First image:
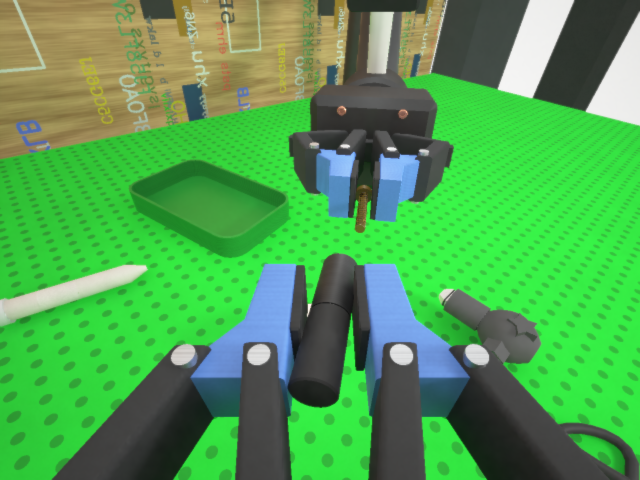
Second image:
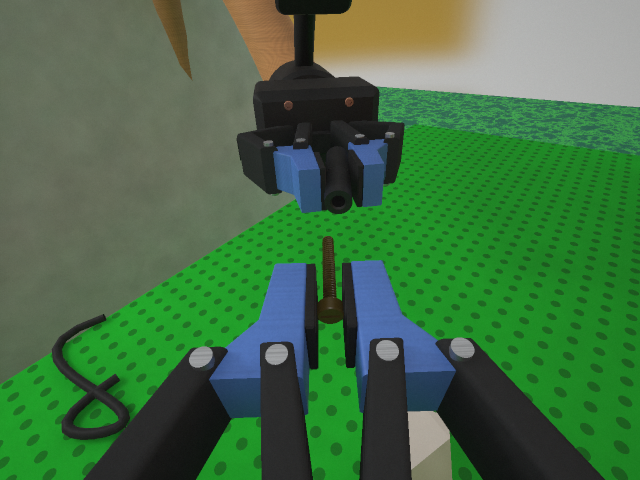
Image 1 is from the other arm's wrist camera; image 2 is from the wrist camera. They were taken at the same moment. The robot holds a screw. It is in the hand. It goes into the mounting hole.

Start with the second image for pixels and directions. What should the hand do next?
Move the screw 4.0 mm to the right. Then push it straight in.
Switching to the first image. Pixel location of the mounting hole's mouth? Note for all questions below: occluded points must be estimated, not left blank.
[340, 267]
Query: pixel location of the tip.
[359, 229]
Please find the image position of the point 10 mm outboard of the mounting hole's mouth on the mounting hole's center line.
[344, 248]
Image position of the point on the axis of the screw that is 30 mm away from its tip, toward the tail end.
[363, 194]
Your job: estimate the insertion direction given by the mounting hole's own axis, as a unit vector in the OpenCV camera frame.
[-0.17, 0.57, -0.81]
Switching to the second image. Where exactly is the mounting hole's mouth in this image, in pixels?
[338, 202]
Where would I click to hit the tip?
[327, 239]
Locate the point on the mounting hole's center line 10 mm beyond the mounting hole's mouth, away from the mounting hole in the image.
[338, 217]
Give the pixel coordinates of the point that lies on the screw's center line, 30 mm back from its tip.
[330, 311]
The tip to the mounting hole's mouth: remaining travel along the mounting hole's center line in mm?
23.1 mm
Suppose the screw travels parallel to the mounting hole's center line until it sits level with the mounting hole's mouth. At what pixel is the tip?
[328, 203]
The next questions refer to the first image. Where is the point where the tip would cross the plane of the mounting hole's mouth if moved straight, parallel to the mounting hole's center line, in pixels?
[353, 269]
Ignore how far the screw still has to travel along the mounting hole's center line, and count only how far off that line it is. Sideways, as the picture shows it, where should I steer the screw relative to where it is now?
Further left
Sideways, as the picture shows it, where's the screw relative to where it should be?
Too far right
